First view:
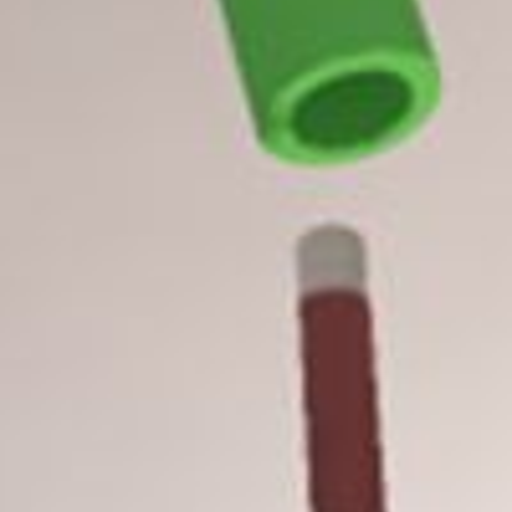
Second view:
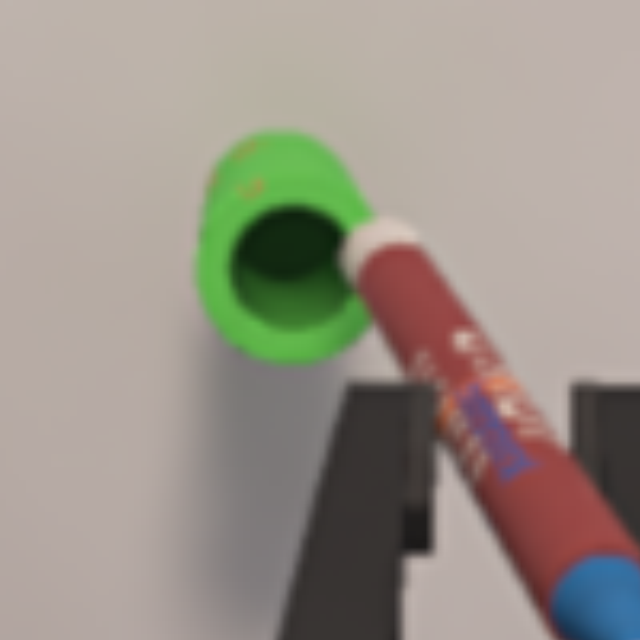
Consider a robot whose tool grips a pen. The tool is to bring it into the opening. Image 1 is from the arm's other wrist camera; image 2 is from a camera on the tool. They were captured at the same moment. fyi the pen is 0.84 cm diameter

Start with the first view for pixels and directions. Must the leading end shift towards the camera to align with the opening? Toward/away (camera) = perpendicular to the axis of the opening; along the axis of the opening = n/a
Yes
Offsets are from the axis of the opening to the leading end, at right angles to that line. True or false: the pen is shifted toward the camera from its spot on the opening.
False
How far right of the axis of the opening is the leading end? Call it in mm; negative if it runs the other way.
-6.3
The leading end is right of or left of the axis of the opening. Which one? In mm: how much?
6.3 mm left
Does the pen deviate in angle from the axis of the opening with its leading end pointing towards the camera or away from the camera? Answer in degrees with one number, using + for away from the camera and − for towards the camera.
6
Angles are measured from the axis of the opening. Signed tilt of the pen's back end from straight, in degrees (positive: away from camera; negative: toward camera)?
-6°
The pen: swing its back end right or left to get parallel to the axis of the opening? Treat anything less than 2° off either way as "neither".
Right
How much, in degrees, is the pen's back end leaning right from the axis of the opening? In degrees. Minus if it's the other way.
-11
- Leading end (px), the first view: (330, 239)
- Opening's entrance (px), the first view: (350, 112)
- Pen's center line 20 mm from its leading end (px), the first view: (340, 395)
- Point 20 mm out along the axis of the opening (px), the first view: (398, 268)
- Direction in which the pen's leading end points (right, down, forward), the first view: [-0.06, -0.93, 0.35]
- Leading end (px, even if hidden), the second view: (379, 253)
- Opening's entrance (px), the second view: (293, 270)
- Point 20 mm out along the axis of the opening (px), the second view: (299, 298)
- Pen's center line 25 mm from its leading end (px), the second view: (430, 334)
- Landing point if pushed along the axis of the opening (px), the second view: (372, 241)
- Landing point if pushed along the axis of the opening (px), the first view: (307, 160)
